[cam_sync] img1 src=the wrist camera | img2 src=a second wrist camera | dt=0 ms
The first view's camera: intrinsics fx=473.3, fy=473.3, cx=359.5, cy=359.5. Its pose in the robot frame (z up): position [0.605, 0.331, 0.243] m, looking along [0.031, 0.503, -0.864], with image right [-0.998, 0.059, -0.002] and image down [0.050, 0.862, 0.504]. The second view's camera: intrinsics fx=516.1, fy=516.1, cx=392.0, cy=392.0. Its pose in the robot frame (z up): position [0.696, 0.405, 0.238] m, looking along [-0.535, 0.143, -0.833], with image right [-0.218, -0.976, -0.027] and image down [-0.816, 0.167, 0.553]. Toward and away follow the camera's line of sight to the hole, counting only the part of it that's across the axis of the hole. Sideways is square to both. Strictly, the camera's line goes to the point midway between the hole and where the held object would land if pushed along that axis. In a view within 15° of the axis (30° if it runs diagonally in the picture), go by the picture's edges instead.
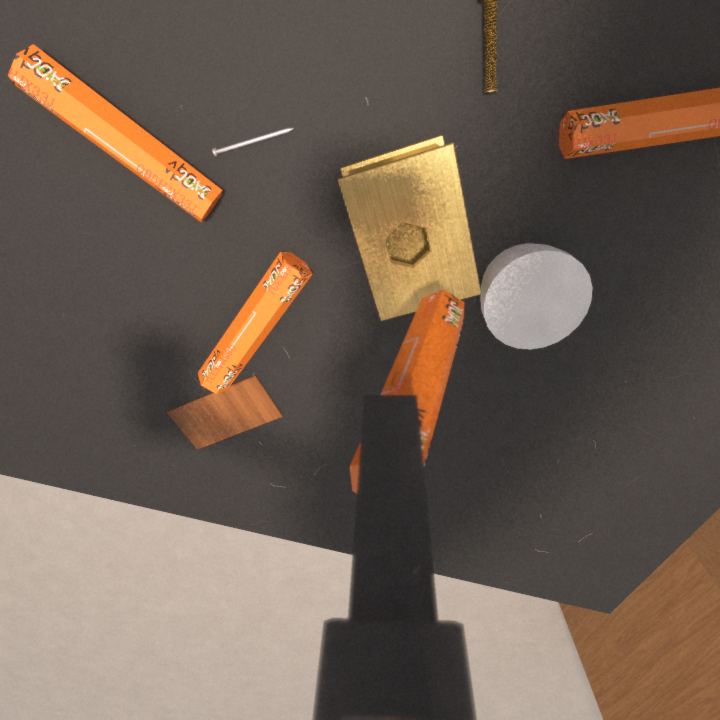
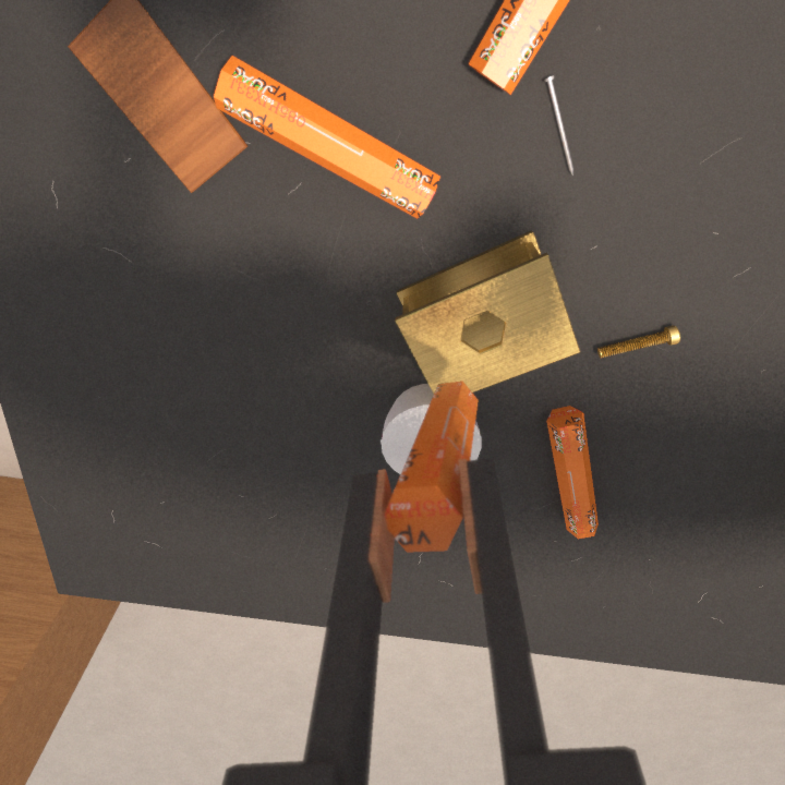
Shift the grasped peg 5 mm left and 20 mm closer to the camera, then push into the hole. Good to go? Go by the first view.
Not yet. Tilt the grasped peg's rear end 19 degrees right, pivoting on its leading end. Roll it 14 degrees counterclockwise, as seen from its rear end. Then make that move, and guide it straight in.
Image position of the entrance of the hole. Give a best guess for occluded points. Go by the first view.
(408, 245)
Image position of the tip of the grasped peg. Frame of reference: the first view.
(442, 310)
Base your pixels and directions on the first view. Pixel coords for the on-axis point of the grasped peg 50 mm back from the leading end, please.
(415, 388)
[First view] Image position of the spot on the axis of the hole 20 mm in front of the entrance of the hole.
(412, 260)
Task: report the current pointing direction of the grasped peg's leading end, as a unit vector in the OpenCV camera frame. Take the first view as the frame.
[0.31, -0.58, 0.75]
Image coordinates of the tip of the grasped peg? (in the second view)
(453, 402)
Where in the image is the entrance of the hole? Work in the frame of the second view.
(483, 333)
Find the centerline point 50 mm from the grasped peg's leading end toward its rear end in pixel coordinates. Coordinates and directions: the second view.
(439, 452)
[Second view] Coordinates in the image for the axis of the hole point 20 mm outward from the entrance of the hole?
(489, 355)
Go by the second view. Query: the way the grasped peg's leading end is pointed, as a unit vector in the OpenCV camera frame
[0.19, -0.29, 0.94]
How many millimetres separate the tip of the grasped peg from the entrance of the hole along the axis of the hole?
33 mm
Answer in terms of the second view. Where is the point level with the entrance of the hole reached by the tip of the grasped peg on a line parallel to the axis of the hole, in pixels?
(448, 360)
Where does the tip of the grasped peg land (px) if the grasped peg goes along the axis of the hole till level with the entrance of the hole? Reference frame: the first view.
(431, 281)
